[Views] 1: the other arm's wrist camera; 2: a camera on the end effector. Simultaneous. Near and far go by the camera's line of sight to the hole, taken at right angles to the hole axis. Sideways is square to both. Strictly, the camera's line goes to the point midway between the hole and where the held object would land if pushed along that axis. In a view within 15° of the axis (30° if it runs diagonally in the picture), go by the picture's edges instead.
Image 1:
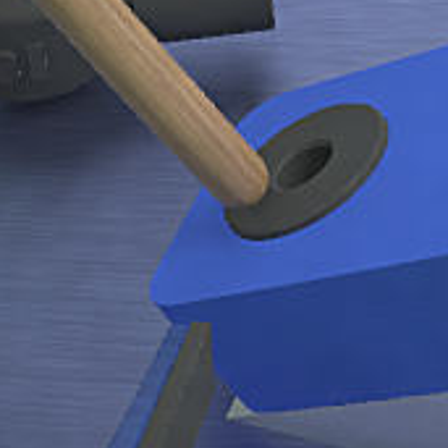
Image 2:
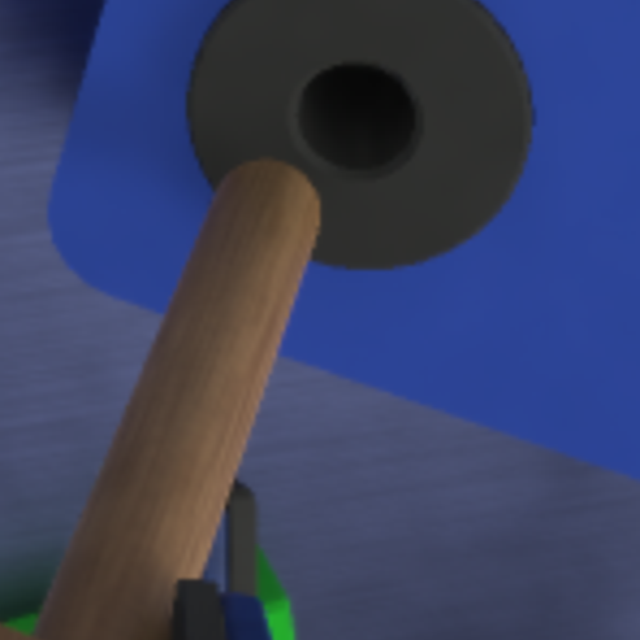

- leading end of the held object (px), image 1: x=255, y=197
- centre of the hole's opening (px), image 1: x=301, y=164
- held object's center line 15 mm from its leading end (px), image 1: x=172, y=105
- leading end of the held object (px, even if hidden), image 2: x=275, y=187
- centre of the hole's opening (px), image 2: x=355, y=120
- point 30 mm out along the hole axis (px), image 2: x=297, y=350
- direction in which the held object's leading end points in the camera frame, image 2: [0.35, -0.43, 0.83]
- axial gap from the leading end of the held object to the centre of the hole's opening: 0.11 cm
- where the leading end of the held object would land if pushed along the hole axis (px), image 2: x=277, y=180
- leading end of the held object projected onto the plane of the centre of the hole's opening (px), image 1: x=261, y=204
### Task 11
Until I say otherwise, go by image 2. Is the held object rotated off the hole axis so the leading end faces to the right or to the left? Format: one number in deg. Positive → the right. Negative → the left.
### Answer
+2.0
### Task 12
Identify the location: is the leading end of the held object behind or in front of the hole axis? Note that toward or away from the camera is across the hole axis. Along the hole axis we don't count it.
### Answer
behind
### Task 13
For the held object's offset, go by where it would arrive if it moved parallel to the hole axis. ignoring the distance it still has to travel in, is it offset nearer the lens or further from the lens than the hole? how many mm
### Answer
further from the lens, 5.5 mm
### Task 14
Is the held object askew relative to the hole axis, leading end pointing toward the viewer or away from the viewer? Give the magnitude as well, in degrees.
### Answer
4.6 degrees toward
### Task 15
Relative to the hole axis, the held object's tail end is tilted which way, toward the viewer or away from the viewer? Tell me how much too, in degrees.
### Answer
4.6 degrees away
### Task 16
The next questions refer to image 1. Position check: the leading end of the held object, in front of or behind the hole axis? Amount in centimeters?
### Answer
0.19 cm in front
